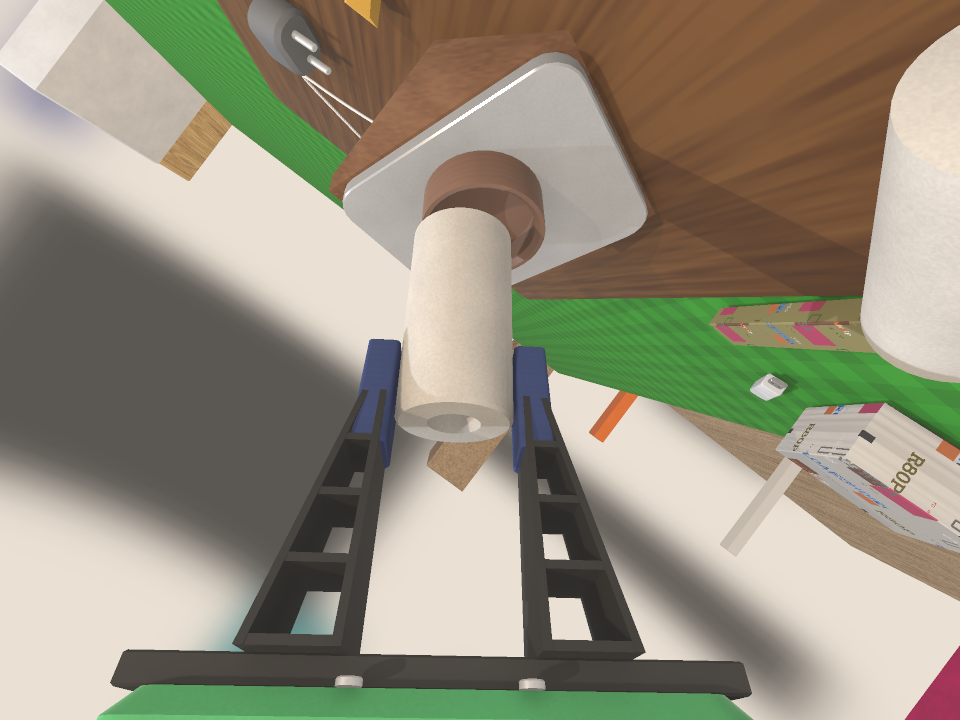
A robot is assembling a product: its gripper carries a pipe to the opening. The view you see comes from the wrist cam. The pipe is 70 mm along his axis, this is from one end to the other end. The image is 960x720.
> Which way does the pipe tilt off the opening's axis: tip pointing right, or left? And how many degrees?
right, 1 deg
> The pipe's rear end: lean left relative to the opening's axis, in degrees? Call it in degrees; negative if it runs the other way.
+1
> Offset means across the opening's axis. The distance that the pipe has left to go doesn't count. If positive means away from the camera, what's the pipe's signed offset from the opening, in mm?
-2.8 mm
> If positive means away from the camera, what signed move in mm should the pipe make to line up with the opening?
+2.8 mm
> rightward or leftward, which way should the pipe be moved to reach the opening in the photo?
rightward
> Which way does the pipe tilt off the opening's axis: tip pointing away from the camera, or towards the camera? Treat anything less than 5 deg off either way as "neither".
neither
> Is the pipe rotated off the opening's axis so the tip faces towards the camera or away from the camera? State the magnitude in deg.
towards, 2 deg
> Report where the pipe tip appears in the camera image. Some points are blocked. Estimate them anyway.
(462, 243)
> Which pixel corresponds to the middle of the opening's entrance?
(483, 234)
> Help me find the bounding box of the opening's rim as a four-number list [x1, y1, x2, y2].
[431, 192, 535, 269]
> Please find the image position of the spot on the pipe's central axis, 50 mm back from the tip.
(456, 365)
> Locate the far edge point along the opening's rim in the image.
(482, 269)
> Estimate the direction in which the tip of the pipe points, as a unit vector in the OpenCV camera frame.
[0.02, -0.88, 0.48]
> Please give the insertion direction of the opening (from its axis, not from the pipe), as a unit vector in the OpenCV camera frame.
[0.00, -0.86, 0.51]
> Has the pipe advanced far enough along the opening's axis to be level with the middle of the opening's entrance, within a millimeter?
no
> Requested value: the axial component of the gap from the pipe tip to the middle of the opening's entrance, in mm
7.7 mm
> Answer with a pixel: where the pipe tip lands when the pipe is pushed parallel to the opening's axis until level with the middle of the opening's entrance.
(463, 228)
